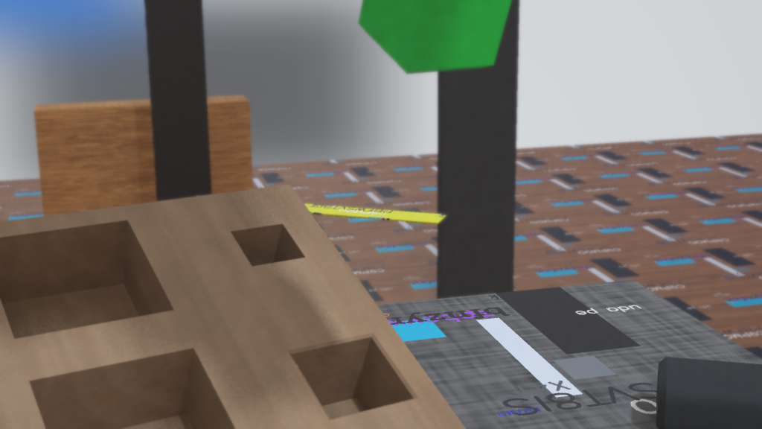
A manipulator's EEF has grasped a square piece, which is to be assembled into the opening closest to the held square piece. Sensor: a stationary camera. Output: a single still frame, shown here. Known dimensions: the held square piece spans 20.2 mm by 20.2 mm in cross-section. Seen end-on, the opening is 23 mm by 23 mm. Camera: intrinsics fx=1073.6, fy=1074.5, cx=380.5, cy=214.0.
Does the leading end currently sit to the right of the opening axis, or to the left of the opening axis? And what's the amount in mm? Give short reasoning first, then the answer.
Leading end at [424, 49], opening at [352, 374]
Gap along the axis ≈ 89.1 mm
Pushed straight in, it lands at [348, 372]
Its miss has a component of 4.5 px to the left
Scale that way ≈ 4.06 px/mm
Offset = 4.5 / 4.06 = 1.1 mm
So: Left, 1.1 mm
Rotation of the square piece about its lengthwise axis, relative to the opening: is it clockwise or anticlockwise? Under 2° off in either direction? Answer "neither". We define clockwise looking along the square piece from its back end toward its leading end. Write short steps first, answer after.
Across its leading end, its midline runs from [385, 51] to [461, 46]
Matched to the opening, that would run from [385, 51] to [461, 46]
So it's rolled about 0°
So: neither
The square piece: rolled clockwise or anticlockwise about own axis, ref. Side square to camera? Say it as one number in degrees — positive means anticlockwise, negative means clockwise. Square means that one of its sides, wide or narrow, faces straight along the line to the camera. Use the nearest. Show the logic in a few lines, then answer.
Across its leading end, its midline runs from [385, 51] to [461, 46]
Square to the camera, that would run from [380, 39] to [467, 59]
So it's rolled about 36° anticlockwise
So: 36
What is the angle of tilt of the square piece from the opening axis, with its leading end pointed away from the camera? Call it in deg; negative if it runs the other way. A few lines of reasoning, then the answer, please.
If it were straight, the square piece would be seen about 65° from end-on
It's seen about 65° from end-on
Its back end leans 65 - 65 = 0°
So: 0
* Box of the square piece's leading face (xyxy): [365, 26, 483, 74]
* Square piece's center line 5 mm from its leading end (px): [429, 26]
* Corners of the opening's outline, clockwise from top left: [290, 352], [371, 334], [414, 396], [330, 417]
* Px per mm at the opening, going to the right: 4.1
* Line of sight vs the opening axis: 47°
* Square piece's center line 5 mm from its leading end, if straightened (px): [429, 26]
